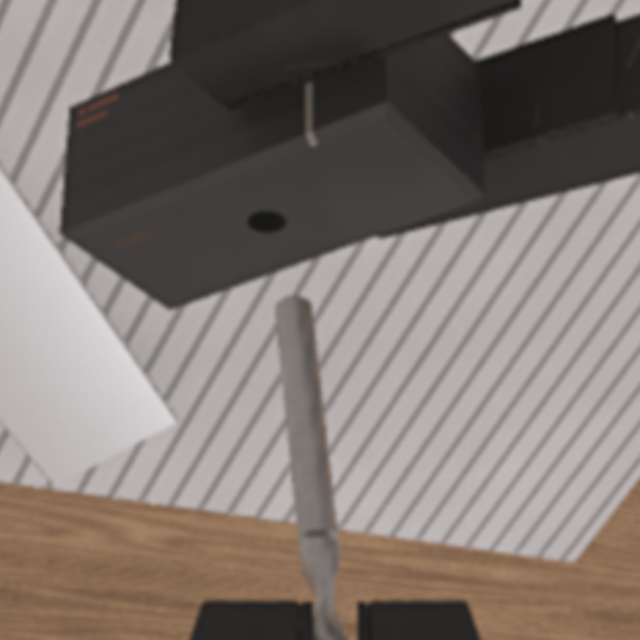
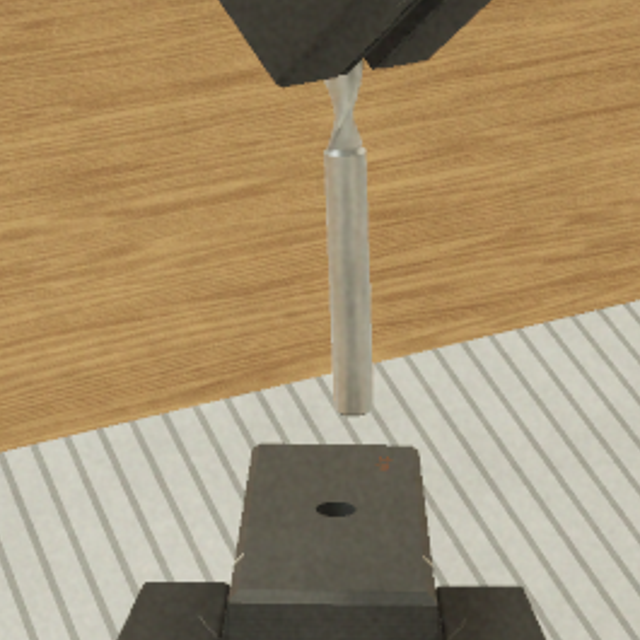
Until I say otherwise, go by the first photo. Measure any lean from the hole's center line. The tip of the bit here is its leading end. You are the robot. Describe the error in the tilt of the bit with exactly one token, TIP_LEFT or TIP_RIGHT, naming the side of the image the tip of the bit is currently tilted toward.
TIP_LEFT

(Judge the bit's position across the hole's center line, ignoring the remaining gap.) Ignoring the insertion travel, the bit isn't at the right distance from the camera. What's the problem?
It's too close to the camera.

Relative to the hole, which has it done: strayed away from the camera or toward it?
toward

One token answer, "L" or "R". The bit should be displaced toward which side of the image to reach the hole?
L

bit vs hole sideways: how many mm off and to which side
2.6 mm, right
